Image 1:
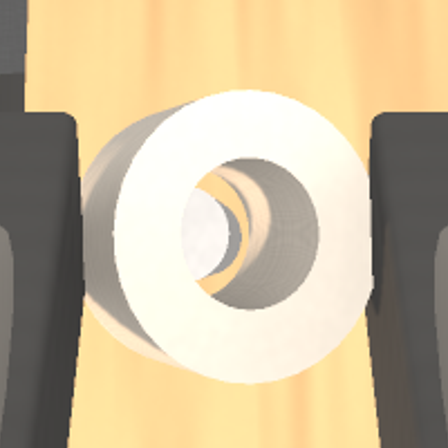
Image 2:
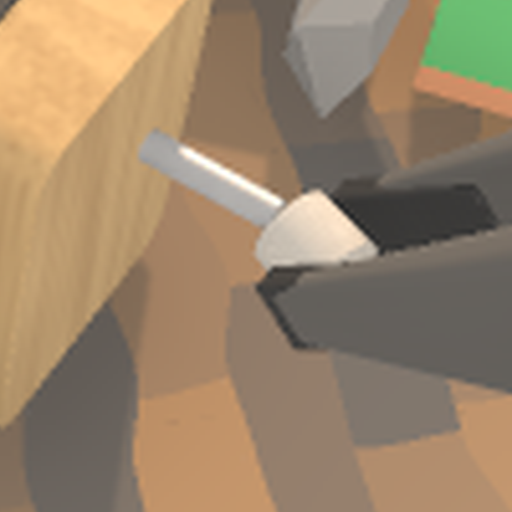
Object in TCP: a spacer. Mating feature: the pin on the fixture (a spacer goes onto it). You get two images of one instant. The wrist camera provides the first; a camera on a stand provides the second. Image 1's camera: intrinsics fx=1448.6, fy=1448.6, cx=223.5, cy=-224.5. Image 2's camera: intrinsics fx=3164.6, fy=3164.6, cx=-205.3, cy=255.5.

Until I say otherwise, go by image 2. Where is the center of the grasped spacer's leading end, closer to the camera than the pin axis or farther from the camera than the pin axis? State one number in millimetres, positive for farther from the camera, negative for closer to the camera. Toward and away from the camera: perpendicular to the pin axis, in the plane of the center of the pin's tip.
-0.3

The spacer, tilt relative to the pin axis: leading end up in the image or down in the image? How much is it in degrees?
15 degrees up

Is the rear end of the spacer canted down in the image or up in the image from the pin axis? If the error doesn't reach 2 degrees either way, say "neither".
Down

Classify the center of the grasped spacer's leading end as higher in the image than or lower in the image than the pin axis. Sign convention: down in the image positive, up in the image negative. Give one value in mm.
0.5

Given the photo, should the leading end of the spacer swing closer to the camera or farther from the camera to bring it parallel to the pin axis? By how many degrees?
12 degrees closer

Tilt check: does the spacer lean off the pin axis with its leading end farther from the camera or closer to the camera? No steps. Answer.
Farther
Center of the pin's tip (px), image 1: (183, 233)
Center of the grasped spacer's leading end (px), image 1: (188, 233)
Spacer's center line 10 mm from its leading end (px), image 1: (232, 232)
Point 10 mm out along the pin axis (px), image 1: (171, 232)
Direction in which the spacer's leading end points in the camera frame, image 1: [-0.28, 0.29, 0.91]
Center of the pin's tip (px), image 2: (276, 216)
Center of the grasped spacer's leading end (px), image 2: (288, 225)
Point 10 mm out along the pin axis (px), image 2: (327, 243)
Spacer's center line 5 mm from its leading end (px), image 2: (307, 244)
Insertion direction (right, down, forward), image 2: [-0.82, -0.48, 0.30]
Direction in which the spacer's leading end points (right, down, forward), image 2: [-0.60, -0.67, 0.45]
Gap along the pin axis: 2.6 mm
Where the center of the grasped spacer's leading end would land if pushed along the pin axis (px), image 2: (275, 218)
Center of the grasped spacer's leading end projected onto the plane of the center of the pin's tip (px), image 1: (191, 233)
